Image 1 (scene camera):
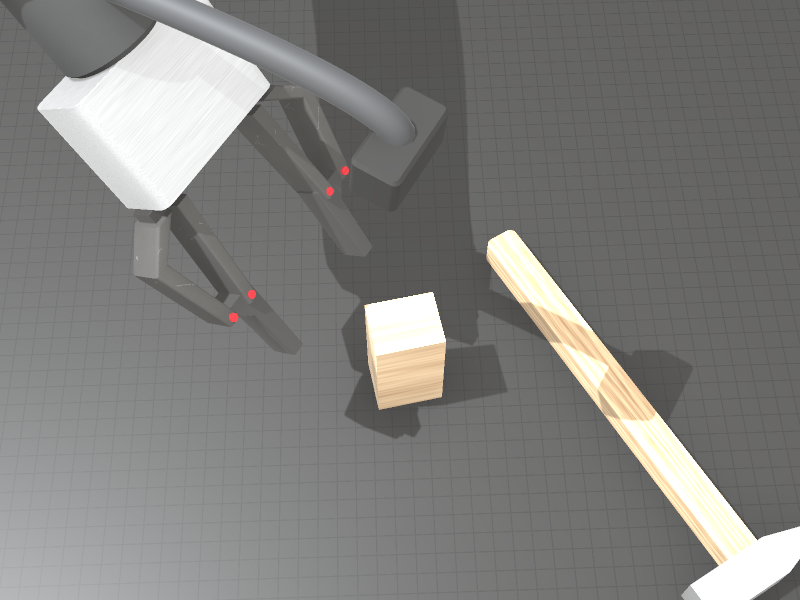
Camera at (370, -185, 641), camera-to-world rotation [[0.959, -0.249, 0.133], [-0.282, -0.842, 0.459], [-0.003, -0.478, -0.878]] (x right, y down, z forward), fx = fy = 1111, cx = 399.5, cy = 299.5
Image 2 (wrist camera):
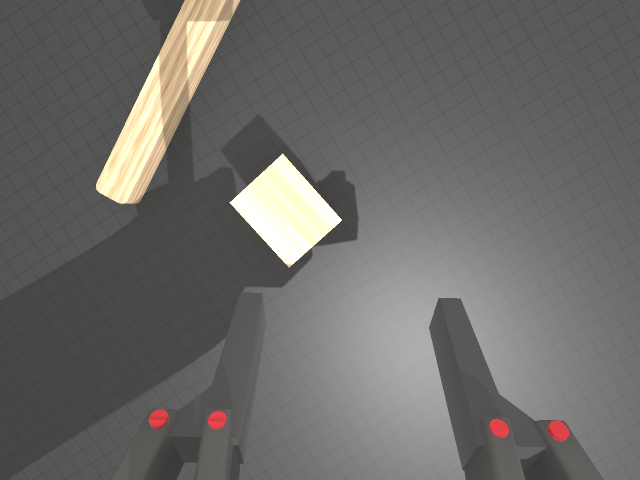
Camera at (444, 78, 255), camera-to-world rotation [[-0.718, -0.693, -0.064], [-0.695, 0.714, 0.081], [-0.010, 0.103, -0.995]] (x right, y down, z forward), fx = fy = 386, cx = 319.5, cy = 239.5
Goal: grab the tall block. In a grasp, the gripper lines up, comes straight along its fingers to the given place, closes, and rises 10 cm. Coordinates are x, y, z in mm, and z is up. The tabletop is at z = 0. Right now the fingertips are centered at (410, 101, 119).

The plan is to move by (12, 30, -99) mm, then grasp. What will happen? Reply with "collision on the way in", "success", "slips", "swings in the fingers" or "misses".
misses

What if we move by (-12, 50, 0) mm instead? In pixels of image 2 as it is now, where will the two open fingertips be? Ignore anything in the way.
(196, 424) and (359, 429)

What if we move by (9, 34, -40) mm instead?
(213, 323) and (343, 326)

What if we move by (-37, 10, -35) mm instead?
(319, 356) and (452, 360)

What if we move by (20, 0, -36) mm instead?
(244, 256) and (380, 260)
